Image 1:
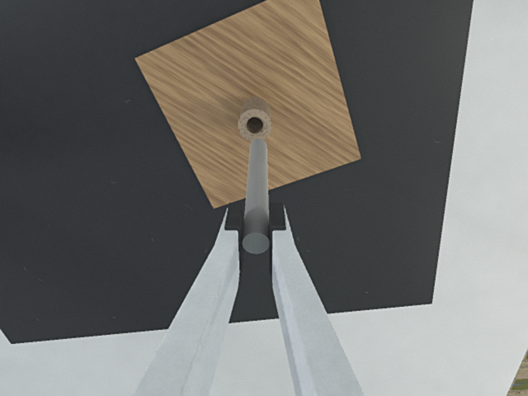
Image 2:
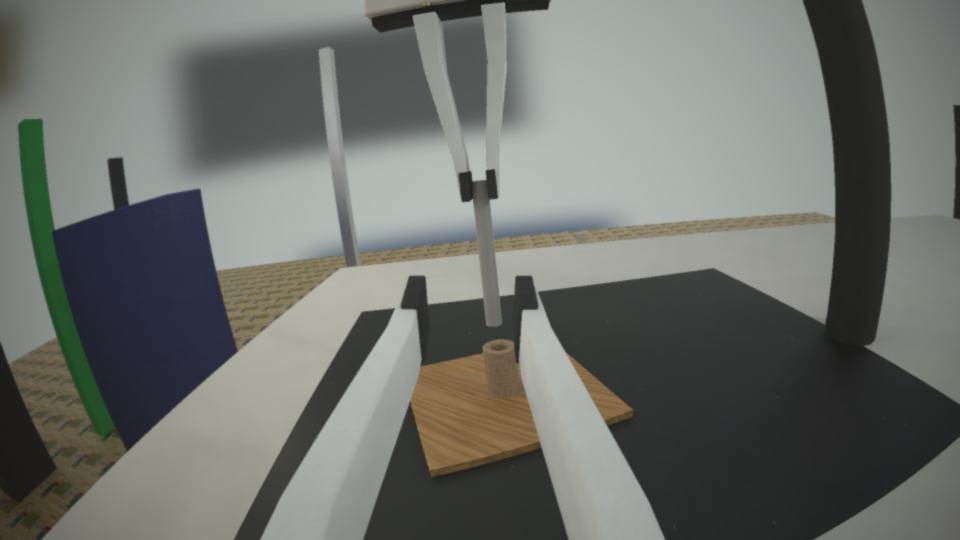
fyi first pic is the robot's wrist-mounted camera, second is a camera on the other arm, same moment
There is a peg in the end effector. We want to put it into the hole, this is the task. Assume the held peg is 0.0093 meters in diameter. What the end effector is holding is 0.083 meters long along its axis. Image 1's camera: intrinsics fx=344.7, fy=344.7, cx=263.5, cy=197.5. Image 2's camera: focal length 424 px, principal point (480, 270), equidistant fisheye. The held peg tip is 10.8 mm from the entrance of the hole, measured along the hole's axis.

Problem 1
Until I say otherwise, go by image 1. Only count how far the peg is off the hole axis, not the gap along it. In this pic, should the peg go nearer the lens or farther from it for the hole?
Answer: Nearer

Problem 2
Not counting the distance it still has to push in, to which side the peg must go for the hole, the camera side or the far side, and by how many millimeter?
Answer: To the camera side, 8.1 mm.

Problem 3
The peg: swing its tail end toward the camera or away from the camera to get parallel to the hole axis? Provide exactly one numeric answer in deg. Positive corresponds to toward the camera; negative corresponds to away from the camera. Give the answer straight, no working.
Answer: 3

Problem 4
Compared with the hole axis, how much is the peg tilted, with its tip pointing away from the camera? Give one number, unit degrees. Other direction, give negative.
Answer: -3
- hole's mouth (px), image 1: (254, 125)
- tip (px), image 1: (258, 146)
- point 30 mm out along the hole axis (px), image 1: (253, 144)
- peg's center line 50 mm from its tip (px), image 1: (257, 194)
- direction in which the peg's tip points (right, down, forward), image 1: [0.00, -0.53, 0.85]
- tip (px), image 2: (494, 323)
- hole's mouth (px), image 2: (499, 346)
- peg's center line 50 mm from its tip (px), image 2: (485, 238)
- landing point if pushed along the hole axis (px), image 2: (495, 340)
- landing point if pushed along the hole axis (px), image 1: (258, 140)
